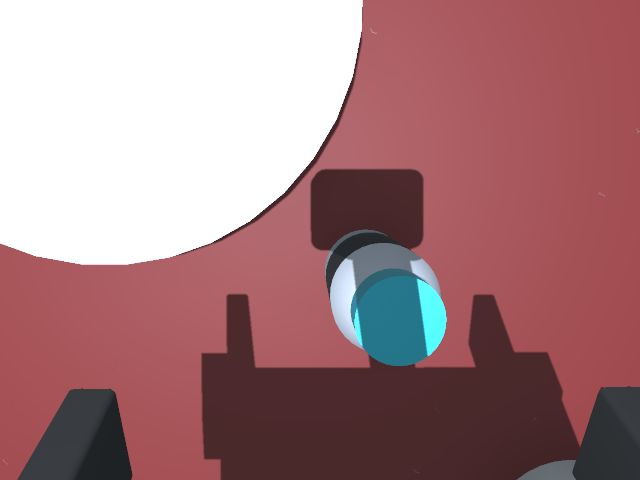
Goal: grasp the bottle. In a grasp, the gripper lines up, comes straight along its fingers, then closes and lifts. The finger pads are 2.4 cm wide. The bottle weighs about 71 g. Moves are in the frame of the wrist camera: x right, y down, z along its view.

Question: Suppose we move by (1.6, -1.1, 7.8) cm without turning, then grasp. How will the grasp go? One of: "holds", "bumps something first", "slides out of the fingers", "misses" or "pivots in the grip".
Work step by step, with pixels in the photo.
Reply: Open fingertips: (257, 314) and (513, 314)
Their height above the table: 7.2 cm
Way in: clear.
The fingers overlap it by 2.5 cm from their tips.
Width at the pads: 3.0 cm
Once gripped, the pads press on it about 25° from head-on.
Weight: about 71 g
Center of mass: (377, 287)
The pads can hold that.
Answer: holds

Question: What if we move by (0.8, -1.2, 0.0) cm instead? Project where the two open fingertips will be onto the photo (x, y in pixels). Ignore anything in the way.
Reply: (170, 368) and (622, 366)

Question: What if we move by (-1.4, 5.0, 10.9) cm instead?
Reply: (193, 454) and (412, 452)

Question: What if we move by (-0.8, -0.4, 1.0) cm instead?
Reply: (108, 393) and (521, 391)

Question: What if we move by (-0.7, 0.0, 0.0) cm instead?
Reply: (90, 429) and (544, 426)
